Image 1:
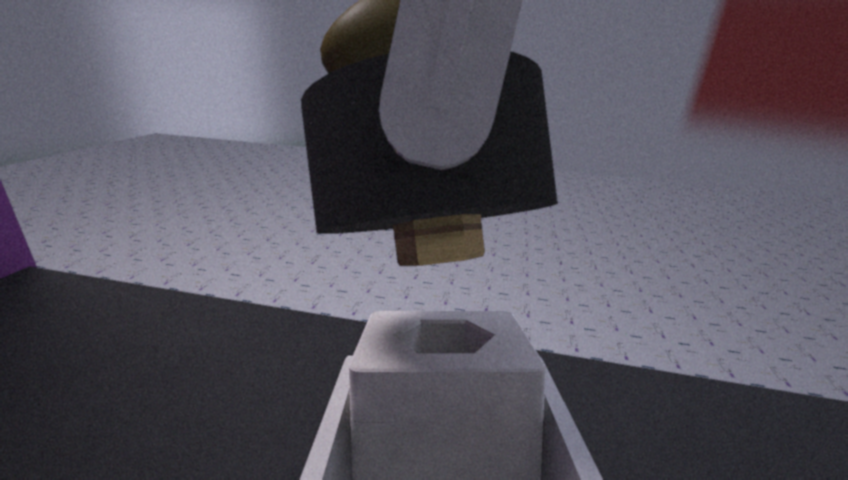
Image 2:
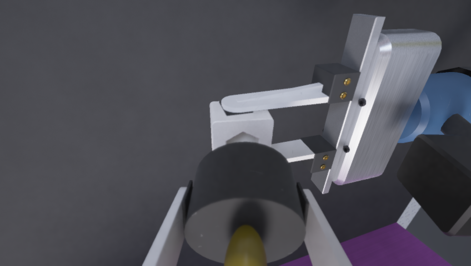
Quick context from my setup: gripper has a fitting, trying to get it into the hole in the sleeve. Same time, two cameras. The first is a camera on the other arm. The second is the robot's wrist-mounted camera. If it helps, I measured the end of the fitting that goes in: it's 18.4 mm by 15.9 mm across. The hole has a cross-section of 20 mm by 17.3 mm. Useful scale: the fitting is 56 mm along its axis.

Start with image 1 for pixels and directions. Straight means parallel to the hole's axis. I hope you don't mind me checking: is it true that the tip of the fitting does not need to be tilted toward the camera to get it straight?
Yes
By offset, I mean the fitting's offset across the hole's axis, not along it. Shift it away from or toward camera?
Toward
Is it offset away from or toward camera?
Away
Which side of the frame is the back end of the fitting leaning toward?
Left
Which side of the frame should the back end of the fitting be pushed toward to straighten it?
Right
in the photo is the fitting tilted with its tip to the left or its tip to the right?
right
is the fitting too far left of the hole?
yes
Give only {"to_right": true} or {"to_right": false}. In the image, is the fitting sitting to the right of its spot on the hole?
{"to_right": false}
